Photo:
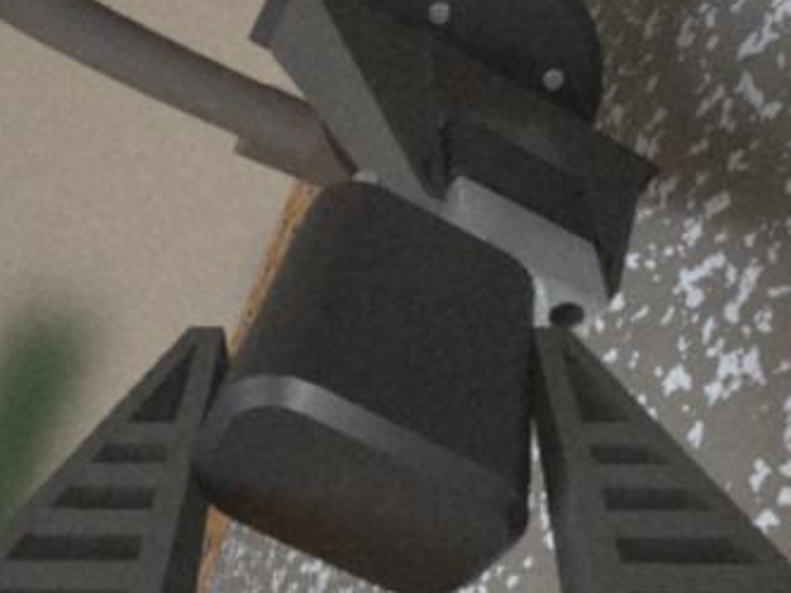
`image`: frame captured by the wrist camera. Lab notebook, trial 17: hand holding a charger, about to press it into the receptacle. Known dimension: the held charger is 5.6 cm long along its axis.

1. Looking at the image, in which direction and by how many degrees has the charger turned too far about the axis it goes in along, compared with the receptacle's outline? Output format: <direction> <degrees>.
counterclockwise 4
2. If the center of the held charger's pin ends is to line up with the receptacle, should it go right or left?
Right
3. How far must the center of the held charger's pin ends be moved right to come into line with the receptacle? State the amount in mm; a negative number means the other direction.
+14
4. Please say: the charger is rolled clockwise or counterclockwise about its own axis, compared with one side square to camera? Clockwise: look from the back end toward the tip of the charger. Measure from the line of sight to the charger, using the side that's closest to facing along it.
Clockwise
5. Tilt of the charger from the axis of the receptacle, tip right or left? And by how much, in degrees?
7 deg right
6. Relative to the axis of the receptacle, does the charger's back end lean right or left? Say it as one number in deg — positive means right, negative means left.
-7
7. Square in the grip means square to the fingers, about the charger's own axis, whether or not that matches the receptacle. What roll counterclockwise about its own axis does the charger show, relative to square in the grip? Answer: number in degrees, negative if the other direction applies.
-27
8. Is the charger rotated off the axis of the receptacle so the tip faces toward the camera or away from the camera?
Away
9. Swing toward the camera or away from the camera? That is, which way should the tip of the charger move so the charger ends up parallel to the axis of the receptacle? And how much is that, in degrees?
5 deg toward
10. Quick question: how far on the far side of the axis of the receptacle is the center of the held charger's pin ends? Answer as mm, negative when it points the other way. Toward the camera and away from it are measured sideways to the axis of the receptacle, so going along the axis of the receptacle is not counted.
-20
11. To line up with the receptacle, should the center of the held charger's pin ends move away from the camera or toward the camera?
Away
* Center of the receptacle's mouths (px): [520, 293]
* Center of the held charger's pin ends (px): [423, 211]
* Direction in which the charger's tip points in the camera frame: [0.19, -0.58, 0.79]
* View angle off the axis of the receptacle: 41 deg
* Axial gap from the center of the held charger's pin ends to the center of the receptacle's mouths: 3 mm
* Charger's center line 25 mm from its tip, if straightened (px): [423, 324]
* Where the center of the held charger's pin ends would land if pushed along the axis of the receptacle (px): [423, 201]
